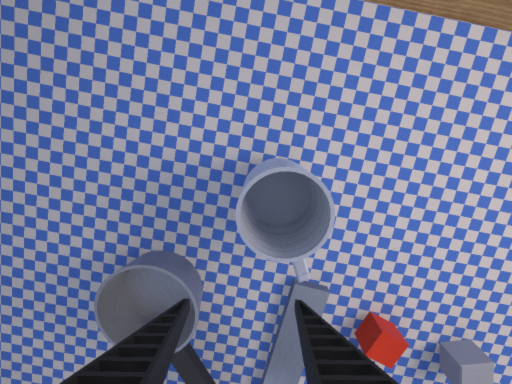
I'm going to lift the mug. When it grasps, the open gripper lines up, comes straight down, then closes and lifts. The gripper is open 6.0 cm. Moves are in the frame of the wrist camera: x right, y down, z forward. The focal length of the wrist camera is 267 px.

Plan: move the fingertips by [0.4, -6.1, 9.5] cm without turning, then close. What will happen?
It's held firmly, and lifts cleanly.

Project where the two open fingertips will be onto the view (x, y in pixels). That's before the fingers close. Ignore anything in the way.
[219, 195] and [283, 195]

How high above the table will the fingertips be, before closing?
5.6 cm
